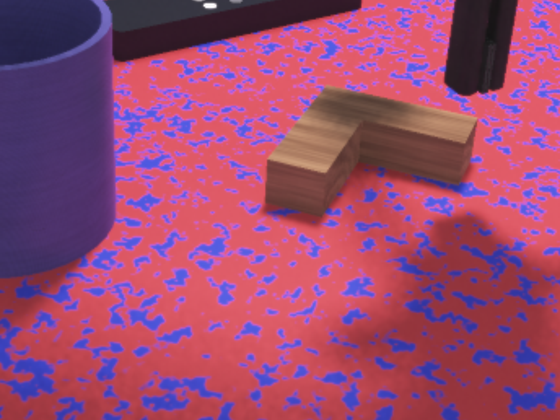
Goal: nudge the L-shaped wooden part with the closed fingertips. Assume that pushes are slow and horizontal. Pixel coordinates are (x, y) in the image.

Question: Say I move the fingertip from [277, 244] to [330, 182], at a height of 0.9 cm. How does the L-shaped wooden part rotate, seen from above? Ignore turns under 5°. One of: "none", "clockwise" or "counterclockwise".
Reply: none
